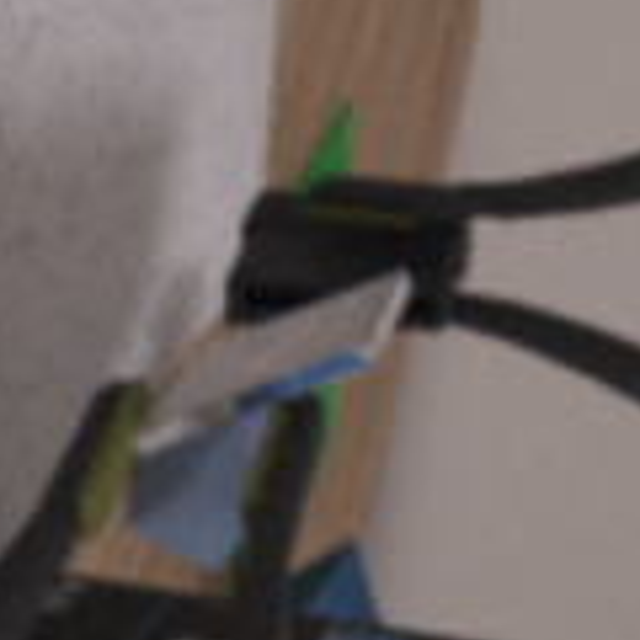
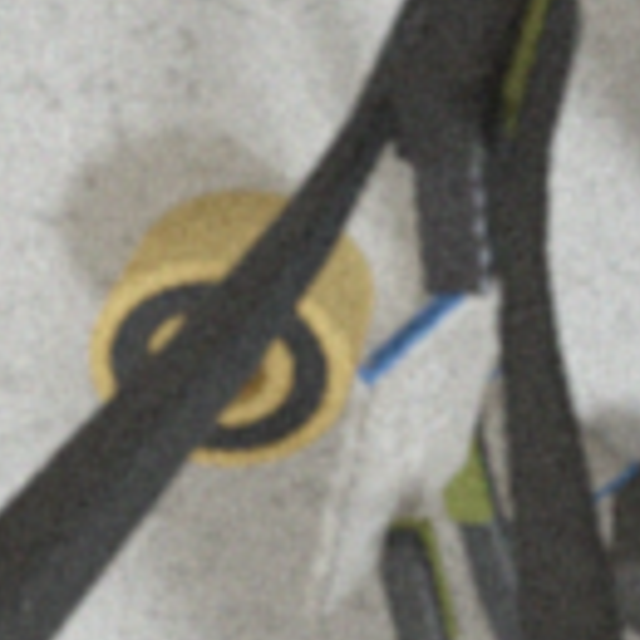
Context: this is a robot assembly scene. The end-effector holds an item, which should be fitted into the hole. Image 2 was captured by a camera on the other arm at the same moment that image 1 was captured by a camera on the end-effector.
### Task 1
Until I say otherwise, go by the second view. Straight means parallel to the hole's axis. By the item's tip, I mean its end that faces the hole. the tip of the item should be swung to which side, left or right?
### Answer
left

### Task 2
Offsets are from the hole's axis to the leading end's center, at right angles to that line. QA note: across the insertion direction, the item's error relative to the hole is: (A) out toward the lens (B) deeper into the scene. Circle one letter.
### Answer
B

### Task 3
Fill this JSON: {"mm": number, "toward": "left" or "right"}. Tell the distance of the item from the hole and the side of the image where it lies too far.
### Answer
{"mm": 6, "toward": "left"}

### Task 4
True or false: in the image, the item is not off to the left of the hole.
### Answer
False

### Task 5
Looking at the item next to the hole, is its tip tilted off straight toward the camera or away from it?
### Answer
Its tip is tilted off toward the camera.
